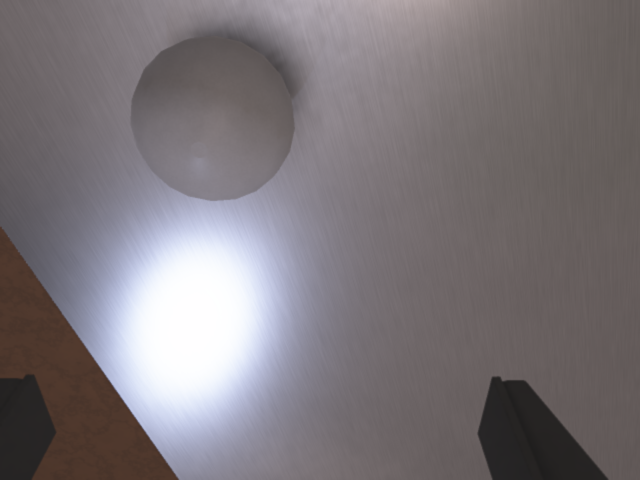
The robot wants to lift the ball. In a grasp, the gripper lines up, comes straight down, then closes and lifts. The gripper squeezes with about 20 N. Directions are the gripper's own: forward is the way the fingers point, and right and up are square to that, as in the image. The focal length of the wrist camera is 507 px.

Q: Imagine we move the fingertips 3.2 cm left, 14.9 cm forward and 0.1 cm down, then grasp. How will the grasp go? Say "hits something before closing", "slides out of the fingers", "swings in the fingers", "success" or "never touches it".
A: success

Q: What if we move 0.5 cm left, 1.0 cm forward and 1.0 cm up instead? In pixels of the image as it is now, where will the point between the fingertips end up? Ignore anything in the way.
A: (244, 335)

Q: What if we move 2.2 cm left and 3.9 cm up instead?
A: (123, 242)
